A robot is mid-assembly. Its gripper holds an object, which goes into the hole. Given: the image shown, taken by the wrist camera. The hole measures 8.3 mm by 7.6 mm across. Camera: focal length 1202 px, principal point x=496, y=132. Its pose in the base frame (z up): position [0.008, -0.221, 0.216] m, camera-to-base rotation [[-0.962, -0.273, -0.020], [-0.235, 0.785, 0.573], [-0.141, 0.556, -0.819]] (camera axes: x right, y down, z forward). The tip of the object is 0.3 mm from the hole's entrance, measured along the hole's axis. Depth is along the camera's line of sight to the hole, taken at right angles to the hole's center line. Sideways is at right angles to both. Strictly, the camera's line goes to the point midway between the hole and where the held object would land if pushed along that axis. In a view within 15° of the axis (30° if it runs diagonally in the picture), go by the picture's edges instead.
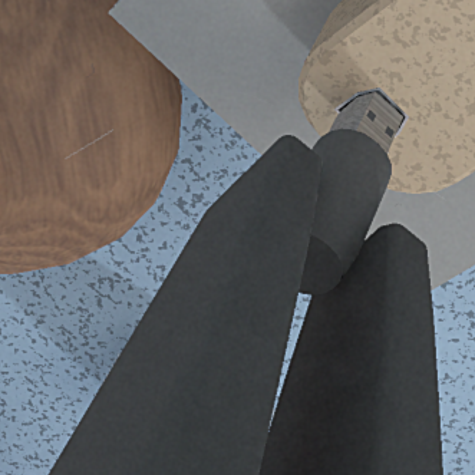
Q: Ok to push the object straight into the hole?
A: No. Roll the object 4.6 degrees clockwise, as seen from its rear end. Then guide it straight in.
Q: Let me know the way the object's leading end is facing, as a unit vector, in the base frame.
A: [-0.03, 0.02, -1.00]
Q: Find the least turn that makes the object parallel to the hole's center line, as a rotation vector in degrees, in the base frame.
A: [-1, -2, 0]
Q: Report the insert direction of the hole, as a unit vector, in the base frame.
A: [0.00, 0.00, -1.00]
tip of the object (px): x=374, y=117
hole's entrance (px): x=374, y=116
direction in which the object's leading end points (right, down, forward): [0.16, -0.53, 0.83]
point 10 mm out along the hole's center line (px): x=358, y=154
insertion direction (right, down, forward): [0.14, -0.56, 0.82]
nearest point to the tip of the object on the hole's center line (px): x=374, y=117
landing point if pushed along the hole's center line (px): x=374, y=116
